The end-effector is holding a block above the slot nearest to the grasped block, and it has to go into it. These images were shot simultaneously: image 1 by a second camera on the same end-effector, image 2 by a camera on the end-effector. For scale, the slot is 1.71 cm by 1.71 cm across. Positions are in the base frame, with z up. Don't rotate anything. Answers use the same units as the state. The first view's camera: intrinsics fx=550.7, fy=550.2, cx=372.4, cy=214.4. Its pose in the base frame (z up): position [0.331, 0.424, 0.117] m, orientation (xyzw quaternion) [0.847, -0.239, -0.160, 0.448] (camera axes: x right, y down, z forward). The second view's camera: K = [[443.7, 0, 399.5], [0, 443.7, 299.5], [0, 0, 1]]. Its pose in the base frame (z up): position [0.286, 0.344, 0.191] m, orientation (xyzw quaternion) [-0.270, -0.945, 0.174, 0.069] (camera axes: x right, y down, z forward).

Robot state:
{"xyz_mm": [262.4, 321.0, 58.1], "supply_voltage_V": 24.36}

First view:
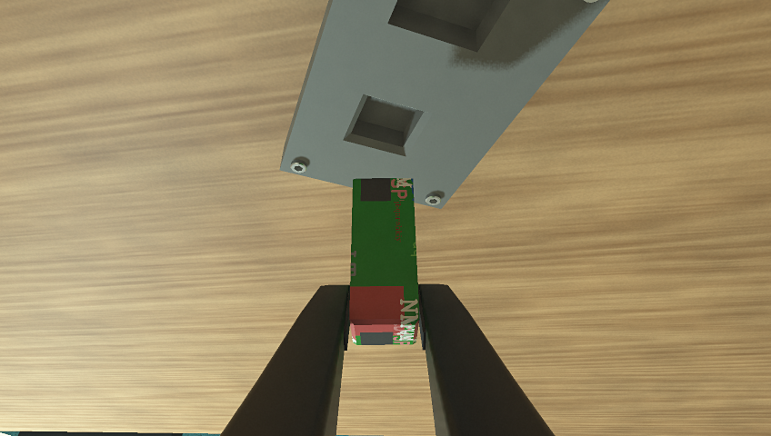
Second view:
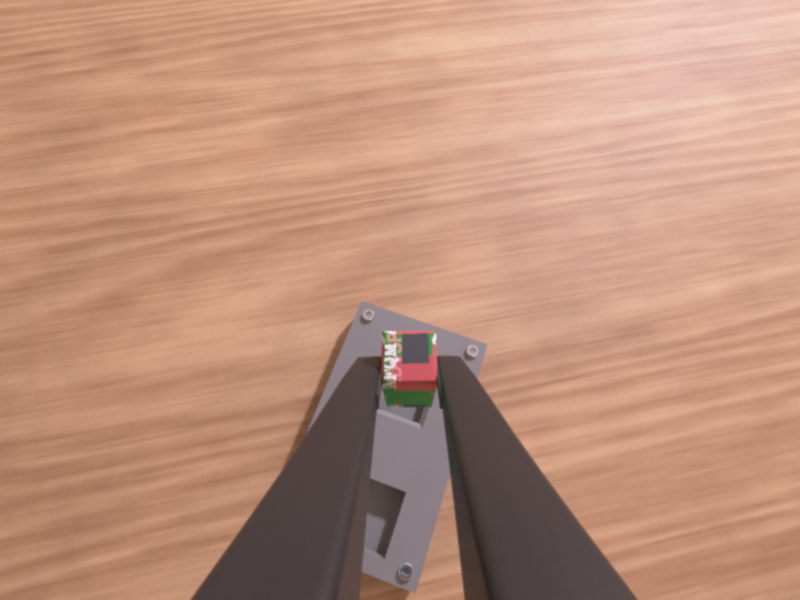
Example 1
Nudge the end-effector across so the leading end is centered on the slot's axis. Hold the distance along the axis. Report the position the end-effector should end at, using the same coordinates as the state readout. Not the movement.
[262.0, 320.7, 58.1]

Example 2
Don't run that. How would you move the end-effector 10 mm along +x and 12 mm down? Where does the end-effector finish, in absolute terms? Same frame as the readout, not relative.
[272.4, 321.0, 46.1]
